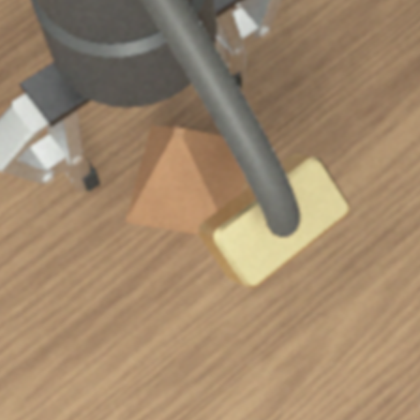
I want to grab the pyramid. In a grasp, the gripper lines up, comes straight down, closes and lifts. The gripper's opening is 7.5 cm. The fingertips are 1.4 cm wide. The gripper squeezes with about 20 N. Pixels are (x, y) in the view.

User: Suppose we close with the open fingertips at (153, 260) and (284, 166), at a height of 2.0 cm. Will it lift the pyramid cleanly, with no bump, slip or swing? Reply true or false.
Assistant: false
